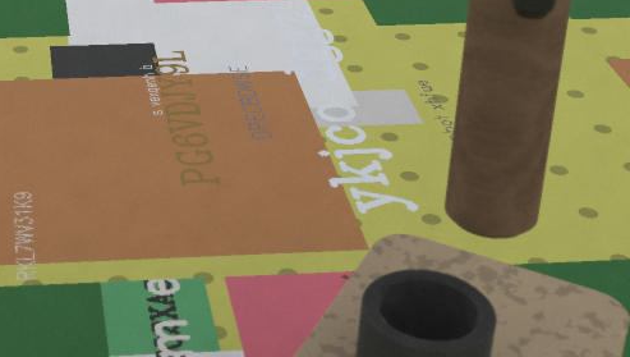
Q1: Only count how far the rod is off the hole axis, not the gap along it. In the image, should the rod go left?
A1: Yes
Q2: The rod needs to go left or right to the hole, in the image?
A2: Left
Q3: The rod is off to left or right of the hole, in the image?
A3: Right
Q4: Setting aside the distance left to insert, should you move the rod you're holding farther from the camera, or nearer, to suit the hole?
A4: Nearer
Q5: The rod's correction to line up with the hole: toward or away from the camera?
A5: Toward
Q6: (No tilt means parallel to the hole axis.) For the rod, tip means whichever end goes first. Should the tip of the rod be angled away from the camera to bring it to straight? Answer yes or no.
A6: yes
